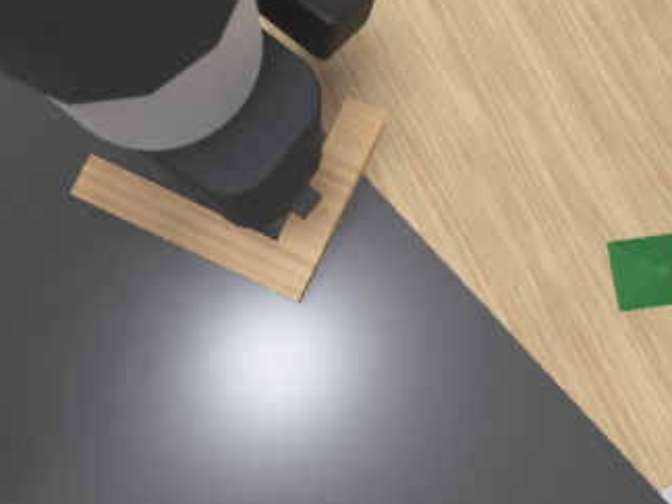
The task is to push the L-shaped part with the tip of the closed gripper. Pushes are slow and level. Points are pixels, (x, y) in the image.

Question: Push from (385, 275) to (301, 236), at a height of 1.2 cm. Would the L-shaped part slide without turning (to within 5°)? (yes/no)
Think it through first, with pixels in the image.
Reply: In the image, it goes mostly left.
The center of mass is at (251, 211).
The push's line passes through the center of mass.
Pushing left, through the center of mass, slides it with almost no turn.
Answer: yes
